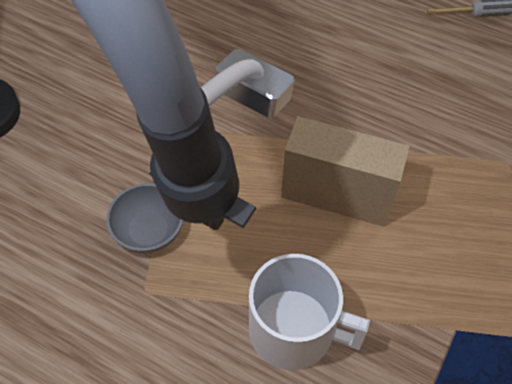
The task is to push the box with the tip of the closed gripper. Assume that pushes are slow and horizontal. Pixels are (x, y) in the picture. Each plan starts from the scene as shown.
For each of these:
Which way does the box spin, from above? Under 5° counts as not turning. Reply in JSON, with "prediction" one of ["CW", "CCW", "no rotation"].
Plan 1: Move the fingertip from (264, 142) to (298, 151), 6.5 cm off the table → {"prediction": "no rotation"}
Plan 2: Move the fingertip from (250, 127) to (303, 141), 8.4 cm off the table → {"prediction": "no rotation"}
